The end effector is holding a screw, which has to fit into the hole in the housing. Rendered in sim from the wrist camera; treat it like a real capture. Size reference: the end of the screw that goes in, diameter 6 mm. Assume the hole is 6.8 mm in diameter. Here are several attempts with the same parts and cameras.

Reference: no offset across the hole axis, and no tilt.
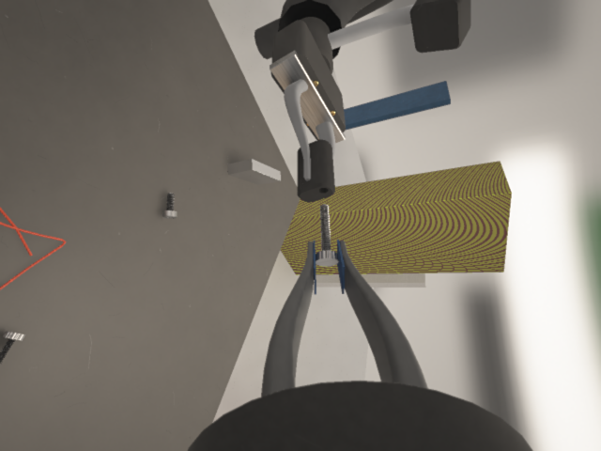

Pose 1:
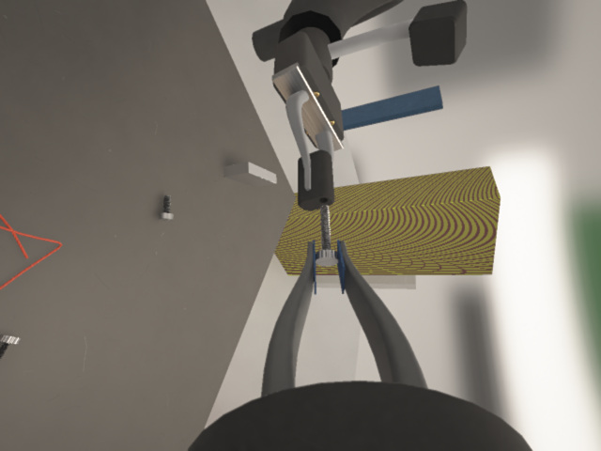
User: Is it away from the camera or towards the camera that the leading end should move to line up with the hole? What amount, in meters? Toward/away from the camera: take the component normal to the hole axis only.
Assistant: away, 0.0066 m
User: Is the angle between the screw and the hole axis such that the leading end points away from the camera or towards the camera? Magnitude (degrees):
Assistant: away, 2°
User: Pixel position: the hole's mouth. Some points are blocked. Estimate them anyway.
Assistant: (323, 200)
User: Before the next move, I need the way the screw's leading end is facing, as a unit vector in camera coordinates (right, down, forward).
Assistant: [0.01, -0.86, 0.51]
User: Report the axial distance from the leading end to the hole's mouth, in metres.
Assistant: 0.0101 m

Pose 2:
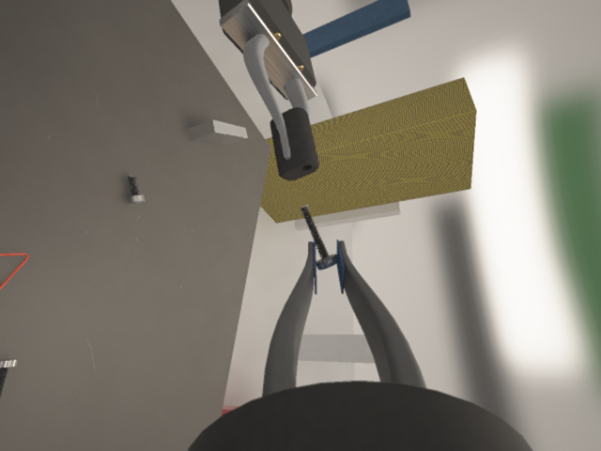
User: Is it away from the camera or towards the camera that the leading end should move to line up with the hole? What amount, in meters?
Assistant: towards, 0.0025 m
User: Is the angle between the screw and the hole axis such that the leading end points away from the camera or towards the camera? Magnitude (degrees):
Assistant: towards, 17°
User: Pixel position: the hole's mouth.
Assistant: (307, 167)
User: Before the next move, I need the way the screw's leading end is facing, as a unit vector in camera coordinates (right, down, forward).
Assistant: [-0.40, -0.92, 0.01]
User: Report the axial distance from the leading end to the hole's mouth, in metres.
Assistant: 0.0244 m

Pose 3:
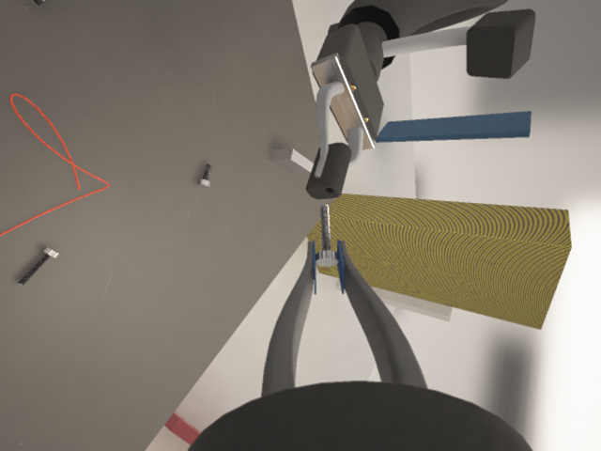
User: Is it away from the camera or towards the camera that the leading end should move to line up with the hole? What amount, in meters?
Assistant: away, 0.0068 m
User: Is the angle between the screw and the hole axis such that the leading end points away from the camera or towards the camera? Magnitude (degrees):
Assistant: away, 2°
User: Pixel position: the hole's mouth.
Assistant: (329, 190)
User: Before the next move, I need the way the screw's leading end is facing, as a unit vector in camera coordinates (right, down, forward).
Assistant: [0.00, -0.88, 0.48]
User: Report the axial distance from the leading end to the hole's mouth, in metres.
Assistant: 0.0185 m

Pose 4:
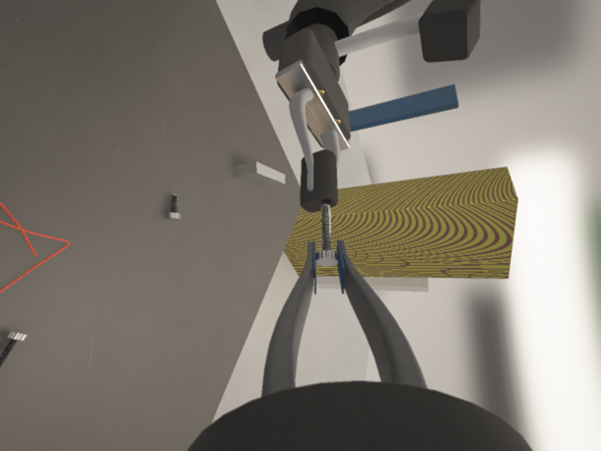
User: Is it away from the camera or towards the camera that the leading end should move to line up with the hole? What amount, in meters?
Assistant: away, 0.0028 m
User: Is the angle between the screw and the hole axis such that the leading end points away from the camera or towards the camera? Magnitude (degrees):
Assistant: 0°
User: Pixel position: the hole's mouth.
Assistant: (326, 201)
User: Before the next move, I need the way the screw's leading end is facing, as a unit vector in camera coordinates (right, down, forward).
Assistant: [0.03, -0.88, 0.48]
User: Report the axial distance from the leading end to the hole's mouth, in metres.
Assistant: 0.0060 m

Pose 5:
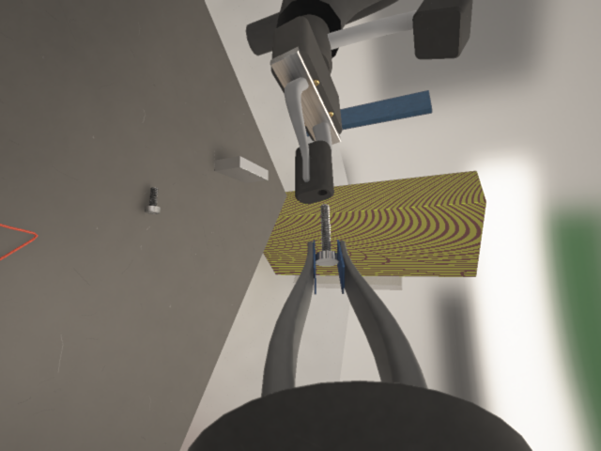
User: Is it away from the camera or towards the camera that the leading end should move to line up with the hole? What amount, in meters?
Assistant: towards, 0.0034 m
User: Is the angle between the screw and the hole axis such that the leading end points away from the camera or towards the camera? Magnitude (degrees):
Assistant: 0°
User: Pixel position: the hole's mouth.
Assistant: (322, 192)
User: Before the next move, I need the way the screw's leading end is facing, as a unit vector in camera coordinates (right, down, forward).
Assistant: [0.01, -0.88, 0.47]
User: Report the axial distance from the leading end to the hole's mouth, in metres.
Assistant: 0.0089 m

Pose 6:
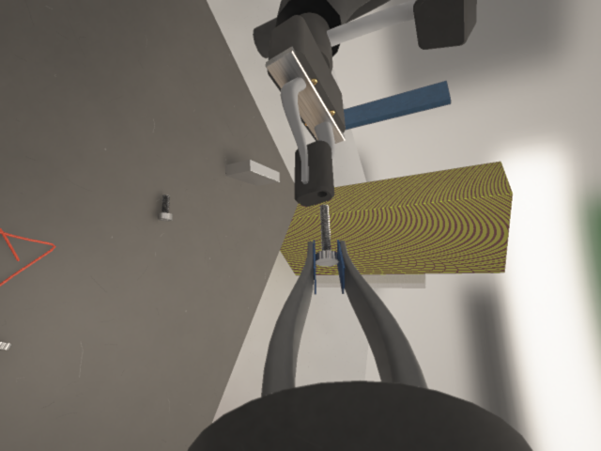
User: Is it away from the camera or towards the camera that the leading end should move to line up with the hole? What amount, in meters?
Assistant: towards, 0.0077 m
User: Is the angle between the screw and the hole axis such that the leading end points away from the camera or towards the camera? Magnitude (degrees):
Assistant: 0°
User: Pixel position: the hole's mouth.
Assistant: (322, 194)
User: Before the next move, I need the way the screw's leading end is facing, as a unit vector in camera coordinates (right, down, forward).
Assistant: [0.00, -0.88, 0.48]
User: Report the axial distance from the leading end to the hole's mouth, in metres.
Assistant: 0.0048 m

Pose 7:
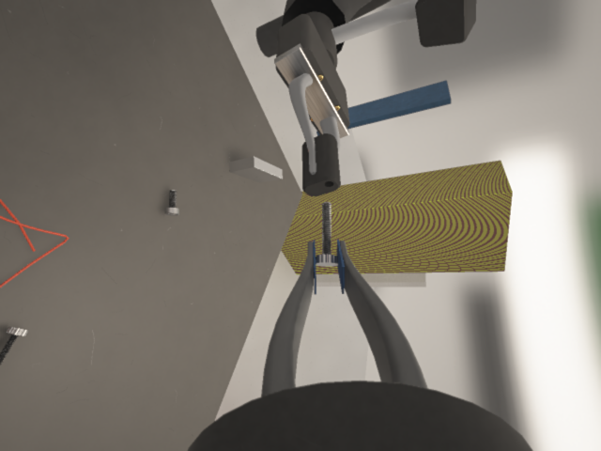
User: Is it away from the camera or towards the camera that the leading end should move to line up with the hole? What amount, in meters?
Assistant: away, 0.0033 m
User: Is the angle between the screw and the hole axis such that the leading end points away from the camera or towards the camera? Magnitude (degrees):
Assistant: towards, 11°
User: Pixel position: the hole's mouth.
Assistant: (328, 184)
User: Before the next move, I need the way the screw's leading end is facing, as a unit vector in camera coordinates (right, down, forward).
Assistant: [0.03, -0.95, 0.30]
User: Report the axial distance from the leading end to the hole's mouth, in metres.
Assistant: 0.0180 m
